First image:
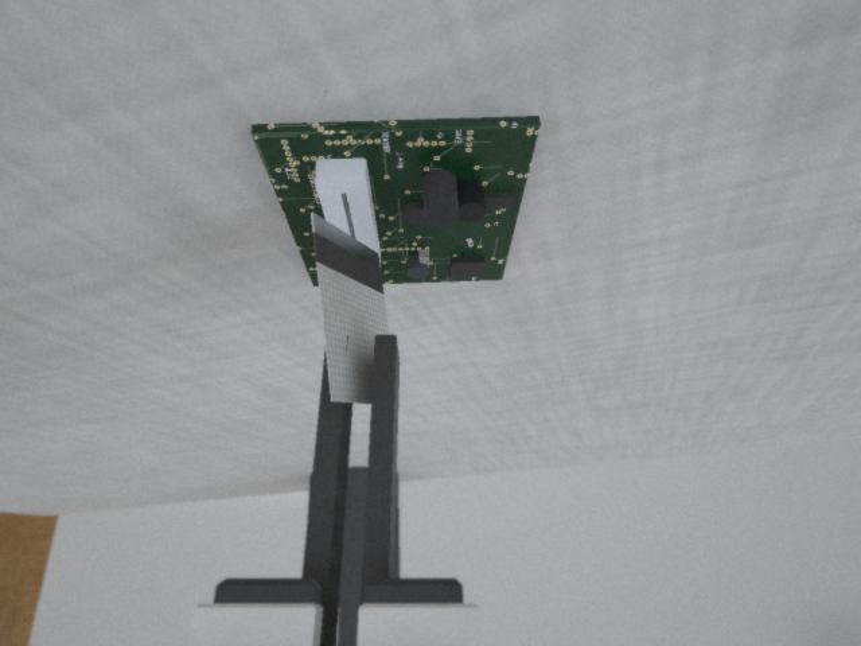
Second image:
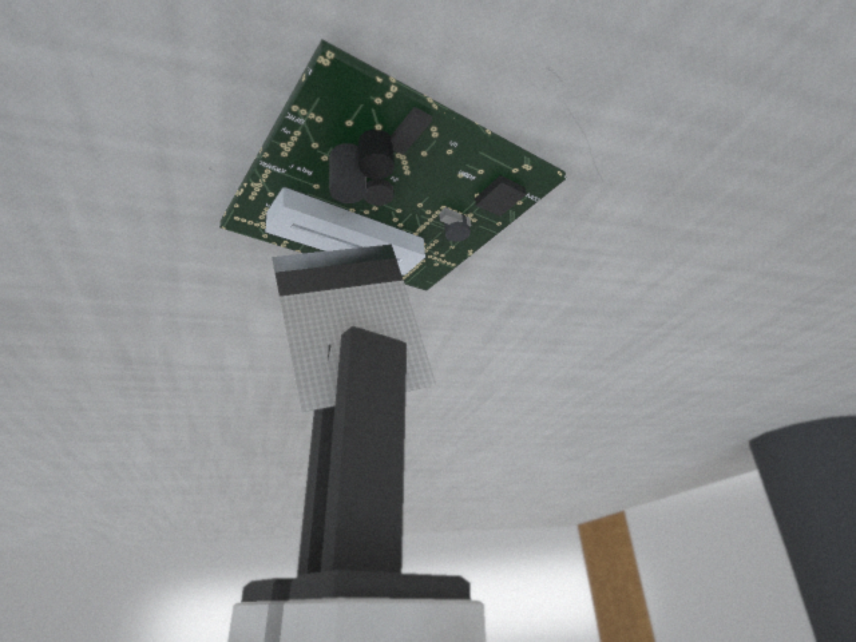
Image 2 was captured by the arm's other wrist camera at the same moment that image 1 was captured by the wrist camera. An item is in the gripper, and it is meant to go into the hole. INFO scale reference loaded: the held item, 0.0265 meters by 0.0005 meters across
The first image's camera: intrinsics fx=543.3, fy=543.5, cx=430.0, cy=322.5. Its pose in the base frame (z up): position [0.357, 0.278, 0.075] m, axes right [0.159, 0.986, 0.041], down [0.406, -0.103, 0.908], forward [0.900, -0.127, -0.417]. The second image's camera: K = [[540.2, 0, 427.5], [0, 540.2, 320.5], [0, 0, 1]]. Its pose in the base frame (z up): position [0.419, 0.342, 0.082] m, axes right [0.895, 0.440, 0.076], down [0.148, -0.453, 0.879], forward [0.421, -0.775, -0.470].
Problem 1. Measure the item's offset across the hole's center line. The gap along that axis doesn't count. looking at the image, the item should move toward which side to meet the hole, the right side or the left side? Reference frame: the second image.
the right side
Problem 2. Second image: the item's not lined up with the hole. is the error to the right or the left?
to the left
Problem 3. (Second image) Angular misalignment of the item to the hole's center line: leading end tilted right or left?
Left
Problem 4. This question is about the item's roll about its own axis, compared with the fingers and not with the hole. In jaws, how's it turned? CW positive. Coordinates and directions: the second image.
-22°
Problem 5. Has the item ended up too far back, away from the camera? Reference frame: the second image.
No
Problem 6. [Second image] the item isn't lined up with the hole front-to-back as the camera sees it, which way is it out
forward, toward the camera
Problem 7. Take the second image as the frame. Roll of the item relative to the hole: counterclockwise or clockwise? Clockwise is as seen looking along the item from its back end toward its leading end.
Counterclockwise
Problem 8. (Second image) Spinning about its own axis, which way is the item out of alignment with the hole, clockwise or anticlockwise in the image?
It's out anticlockwise.
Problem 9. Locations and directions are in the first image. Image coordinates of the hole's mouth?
[352, 233]
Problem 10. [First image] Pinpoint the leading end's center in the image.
[348, 235]
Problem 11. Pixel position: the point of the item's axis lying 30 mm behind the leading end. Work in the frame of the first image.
[365, 376]
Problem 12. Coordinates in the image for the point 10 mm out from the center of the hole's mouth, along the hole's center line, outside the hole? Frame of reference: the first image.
[351, 273]
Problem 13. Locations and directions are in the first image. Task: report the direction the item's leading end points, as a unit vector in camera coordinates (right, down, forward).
[-0.15, -0.96, 0.25]
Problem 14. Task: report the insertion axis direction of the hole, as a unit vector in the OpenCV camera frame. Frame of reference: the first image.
[-0.04, -0.91, 0.42]
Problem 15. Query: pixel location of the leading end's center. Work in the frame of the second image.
[333, 250]
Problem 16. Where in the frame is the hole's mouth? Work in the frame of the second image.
[349, 244]
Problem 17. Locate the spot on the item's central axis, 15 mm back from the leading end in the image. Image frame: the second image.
[348, 308]
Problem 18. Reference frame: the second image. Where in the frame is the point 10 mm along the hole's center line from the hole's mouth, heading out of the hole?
[350, 282]
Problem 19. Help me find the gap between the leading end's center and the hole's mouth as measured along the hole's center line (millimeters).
2.9 mm
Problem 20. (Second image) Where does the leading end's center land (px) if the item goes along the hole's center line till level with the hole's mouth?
[333, 240]
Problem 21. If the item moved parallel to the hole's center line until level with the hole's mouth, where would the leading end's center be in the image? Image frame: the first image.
[348, 223]
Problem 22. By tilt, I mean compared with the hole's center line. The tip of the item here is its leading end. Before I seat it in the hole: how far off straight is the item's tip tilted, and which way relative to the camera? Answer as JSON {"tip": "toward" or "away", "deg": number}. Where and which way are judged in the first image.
{"tip": "toward", "deg": 9}
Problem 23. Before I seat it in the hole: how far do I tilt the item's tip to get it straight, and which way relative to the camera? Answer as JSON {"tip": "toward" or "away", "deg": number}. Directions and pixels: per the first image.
{"tip": "away", "deg": 9}
